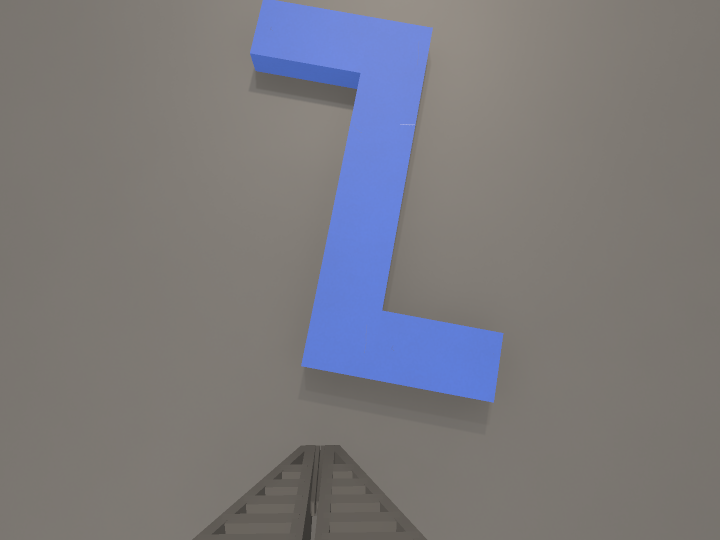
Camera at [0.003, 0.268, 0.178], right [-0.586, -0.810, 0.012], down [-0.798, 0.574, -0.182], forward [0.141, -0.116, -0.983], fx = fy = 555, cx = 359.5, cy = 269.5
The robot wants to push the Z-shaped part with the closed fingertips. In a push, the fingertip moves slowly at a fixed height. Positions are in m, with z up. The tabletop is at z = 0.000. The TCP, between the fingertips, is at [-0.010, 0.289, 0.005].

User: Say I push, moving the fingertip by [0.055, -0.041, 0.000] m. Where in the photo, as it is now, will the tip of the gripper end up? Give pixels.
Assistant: [326, 227]

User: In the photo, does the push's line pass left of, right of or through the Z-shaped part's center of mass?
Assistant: Left of it

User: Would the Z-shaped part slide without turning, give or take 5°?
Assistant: No.

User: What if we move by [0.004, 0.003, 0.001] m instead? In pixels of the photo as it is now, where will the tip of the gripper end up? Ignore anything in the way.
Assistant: [305, 445]

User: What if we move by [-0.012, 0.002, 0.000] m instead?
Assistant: [339, 490]

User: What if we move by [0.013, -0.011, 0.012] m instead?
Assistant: [323, 396]

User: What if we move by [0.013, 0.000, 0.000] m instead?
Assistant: [295, 414]
